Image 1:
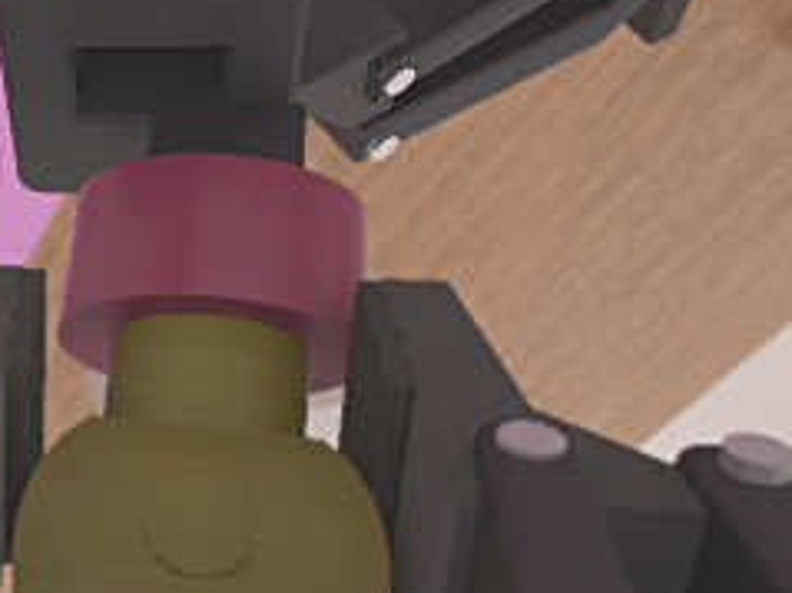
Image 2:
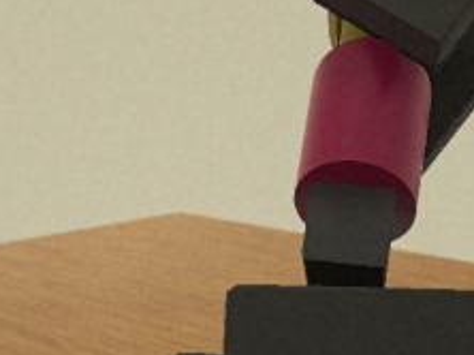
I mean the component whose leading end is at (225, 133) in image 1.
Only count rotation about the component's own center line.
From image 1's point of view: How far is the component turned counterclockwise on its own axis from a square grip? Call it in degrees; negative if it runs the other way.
0
